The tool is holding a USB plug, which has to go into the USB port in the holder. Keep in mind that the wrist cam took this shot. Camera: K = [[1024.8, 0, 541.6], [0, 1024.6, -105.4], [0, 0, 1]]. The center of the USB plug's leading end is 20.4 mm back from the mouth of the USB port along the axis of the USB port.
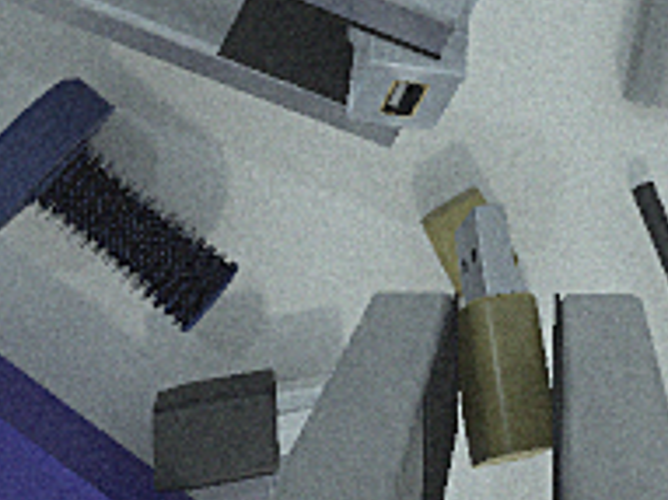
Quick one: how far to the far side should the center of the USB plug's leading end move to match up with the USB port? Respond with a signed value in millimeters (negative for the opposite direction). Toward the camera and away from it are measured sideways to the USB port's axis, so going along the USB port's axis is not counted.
7.3
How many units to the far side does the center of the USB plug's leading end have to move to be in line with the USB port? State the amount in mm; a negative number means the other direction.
7.3
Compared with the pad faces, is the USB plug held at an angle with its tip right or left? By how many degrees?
left, 11°
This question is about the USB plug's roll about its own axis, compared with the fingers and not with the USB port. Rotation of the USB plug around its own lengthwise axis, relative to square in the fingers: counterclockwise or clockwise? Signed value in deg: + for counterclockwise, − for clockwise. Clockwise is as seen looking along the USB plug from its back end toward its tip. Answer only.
-17
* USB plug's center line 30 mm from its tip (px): (514, 456)
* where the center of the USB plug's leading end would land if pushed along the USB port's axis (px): (485, 83)
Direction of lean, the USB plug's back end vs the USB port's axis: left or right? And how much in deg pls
right, 11°
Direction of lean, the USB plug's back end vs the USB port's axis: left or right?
right
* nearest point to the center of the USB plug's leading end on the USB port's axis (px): (390, 229)
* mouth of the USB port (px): (403, 99)
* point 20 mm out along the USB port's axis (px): (390, 226)
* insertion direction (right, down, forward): [0.01, -0.81, 0.58]
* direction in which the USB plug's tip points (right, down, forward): [-0.18, -0.83, 0.52]
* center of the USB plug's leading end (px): (478, 217)
